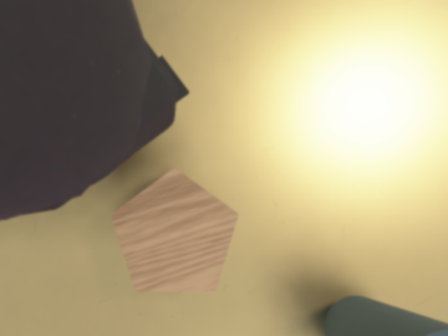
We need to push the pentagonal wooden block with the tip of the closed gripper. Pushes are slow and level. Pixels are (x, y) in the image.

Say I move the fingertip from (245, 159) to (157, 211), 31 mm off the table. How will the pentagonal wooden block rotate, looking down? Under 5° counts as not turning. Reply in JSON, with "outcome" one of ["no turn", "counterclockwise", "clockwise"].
{"outcome": "counterclockwise"}
